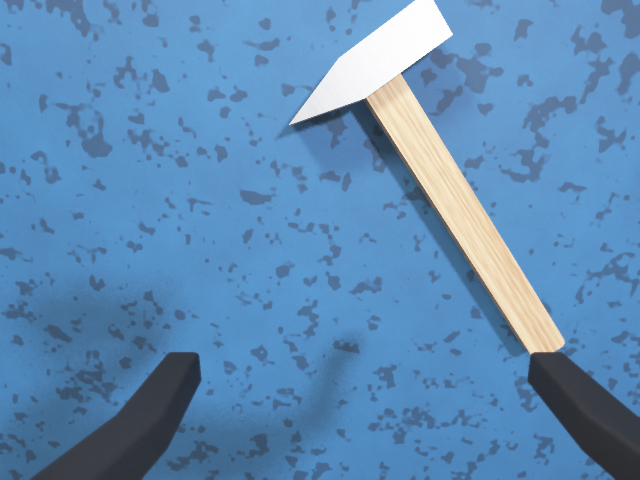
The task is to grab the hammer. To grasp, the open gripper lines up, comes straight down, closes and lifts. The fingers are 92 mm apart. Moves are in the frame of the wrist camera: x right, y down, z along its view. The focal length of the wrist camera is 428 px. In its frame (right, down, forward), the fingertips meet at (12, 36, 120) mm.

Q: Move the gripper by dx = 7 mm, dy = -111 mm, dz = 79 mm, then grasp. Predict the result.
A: It's held firmly, and lifts cleanly.
